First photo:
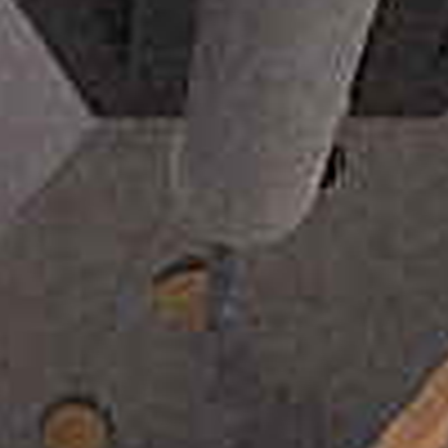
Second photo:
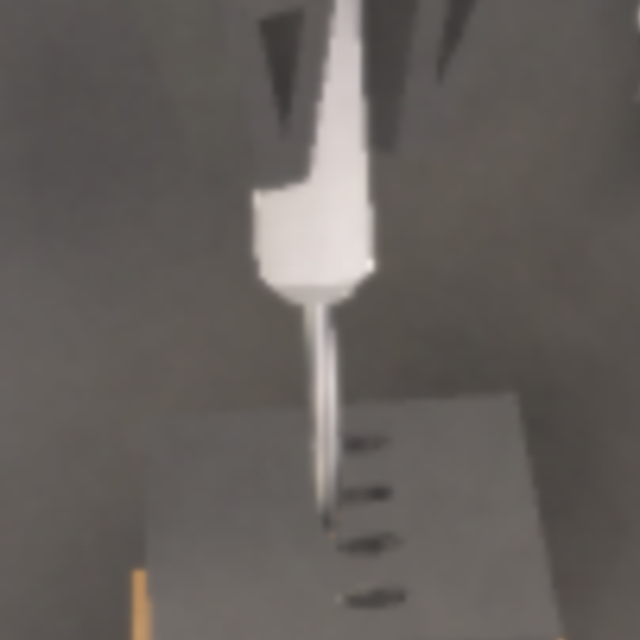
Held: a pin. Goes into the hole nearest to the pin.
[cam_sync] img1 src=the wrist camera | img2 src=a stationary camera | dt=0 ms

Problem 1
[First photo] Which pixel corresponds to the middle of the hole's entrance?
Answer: (191, 293)
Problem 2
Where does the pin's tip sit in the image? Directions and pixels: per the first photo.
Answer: (209, 329)
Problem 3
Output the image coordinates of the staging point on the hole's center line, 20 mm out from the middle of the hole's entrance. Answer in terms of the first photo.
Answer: (219, 143)
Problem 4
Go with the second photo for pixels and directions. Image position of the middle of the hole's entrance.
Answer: (367, 543)
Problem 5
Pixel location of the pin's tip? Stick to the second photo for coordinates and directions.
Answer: (332, 538)
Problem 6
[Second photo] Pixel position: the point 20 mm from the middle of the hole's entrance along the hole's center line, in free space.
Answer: (352, 293)
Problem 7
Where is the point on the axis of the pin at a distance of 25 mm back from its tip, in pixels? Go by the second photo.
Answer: (313, 226)
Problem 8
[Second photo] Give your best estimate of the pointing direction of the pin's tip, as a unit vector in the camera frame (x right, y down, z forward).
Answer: [0.06, 0.95, 0.30]
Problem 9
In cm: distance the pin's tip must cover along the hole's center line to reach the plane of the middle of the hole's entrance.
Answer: 0.01 cm
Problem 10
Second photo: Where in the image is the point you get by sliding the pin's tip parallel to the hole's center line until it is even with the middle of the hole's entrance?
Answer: (332, 540)
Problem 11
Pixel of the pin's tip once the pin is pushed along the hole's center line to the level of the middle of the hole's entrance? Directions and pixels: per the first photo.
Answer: (209, 330)
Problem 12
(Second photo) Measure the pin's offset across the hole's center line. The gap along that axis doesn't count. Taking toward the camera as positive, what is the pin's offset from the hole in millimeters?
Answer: -1.2 mm
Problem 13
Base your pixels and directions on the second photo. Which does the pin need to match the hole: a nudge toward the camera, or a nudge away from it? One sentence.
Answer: It needs a nudge toward the camera.
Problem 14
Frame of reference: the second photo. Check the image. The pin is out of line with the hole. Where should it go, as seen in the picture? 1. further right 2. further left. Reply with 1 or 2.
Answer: 1
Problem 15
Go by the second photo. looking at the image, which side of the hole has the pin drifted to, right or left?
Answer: left
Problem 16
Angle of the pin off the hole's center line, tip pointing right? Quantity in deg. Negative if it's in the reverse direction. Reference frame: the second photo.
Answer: 0
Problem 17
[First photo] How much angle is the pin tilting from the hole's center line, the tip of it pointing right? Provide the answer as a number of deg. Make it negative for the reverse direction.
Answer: 0
